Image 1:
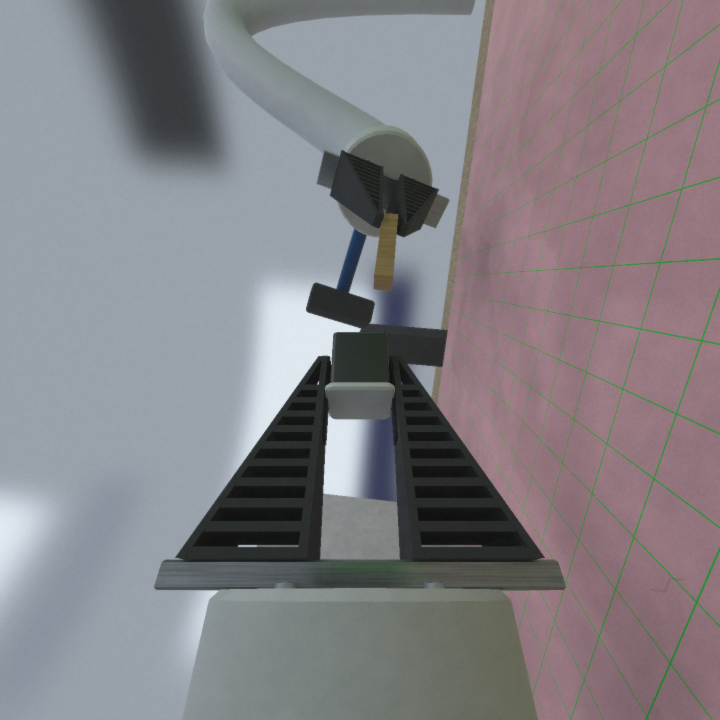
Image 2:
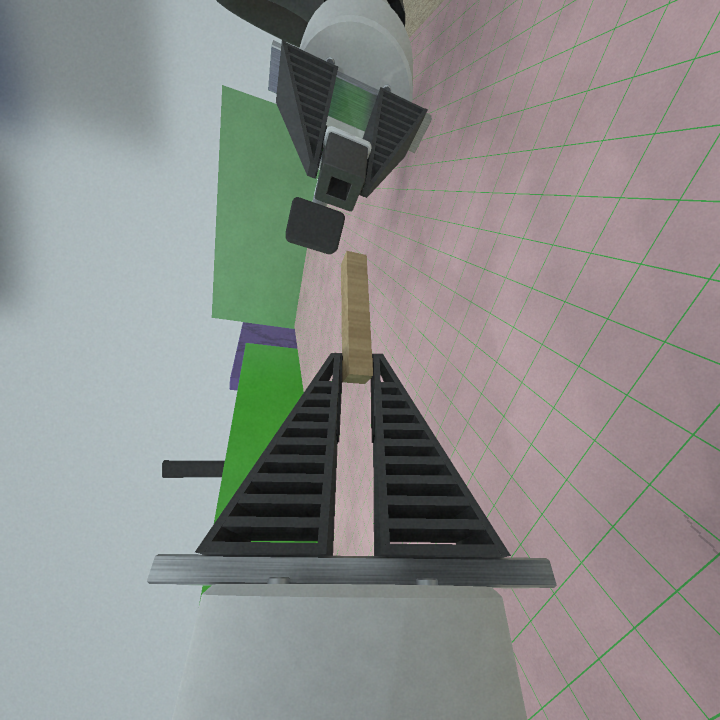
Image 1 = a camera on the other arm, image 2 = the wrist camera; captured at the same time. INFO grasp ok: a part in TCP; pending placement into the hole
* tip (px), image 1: (383, 282)
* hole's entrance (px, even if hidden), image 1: (359, 348)
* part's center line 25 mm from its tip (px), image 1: (386, 252)
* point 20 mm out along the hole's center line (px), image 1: (359, 313)
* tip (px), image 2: (353, 259)
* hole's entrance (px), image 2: (338, 189)
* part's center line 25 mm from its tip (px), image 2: (355, 307)
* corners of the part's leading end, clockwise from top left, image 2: (346, 250), (366, 254), (359, 268), (340, 264)
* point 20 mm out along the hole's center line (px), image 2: (334, 218)
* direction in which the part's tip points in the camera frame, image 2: [-0.03, -0.91, 0.40]
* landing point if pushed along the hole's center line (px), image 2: (360, 197)
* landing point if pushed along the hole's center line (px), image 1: (387, 348)
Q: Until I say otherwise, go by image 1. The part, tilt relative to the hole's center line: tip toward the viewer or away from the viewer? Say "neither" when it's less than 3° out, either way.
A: neither
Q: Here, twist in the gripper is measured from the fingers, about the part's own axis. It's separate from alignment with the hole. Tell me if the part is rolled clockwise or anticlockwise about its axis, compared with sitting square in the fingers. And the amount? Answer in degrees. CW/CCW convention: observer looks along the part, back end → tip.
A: 18° clockwise
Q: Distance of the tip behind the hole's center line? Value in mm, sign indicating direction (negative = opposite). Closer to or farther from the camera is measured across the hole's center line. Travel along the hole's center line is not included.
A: 0.7
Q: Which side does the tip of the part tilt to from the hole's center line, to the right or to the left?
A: left
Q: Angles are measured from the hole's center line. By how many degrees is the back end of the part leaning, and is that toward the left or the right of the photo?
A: 6°, toward the right.
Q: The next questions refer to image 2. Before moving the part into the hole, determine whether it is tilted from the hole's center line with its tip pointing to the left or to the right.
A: left
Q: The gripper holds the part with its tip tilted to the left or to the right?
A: The tip is tilted to the left.
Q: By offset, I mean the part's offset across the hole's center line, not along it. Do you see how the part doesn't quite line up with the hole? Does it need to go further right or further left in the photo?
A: It needs to go further left.
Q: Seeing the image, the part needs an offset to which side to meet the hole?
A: The left
